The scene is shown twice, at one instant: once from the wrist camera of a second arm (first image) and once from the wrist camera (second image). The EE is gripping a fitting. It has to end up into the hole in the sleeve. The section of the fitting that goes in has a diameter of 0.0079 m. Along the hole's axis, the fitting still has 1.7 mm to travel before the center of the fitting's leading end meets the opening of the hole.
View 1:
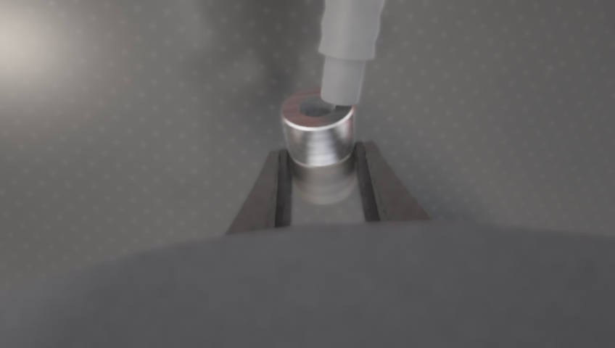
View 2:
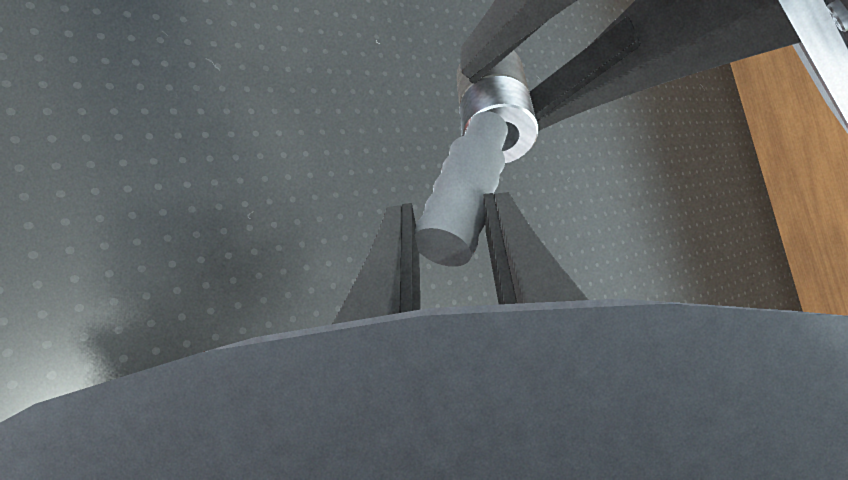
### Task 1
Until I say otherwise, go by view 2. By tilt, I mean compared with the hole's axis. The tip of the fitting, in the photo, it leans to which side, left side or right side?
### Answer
right
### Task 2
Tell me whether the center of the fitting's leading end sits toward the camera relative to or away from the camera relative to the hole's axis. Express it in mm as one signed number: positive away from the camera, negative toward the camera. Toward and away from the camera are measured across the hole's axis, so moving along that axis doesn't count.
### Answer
-4.5
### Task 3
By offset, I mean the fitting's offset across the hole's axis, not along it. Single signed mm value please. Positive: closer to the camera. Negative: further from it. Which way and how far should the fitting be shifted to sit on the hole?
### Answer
-4.5
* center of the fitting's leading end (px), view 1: (339, 99)
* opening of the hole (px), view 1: (316, 105)
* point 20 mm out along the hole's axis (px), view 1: (306, 9)
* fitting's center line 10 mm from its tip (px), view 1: (346, 49)
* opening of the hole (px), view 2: (500, 137)
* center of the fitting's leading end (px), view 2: (488, 126)
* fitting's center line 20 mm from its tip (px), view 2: (461, 198)
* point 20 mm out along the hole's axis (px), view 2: (511, 206)
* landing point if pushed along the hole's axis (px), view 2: (488, 121)
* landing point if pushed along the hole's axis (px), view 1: (339, 106)
